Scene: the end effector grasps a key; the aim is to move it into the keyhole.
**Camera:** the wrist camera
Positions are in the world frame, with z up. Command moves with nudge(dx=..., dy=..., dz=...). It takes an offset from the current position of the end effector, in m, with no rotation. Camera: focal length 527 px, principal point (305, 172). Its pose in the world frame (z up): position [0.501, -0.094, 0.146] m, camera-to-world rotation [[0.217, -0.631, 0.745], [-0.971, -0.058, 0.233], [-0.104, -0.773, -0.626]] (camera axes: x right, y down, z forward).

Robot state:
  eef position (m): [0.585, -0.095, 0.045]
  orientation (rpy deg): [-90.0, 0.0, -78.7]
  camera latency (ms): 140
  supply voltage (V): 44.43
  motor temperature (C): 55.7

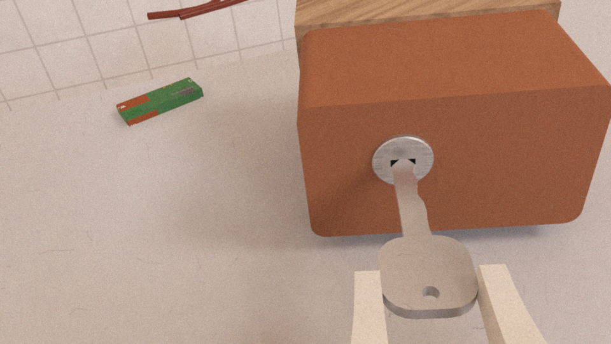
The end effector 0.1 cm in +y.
nudge(dx=0.000, dy=0.001, dz=0.000)
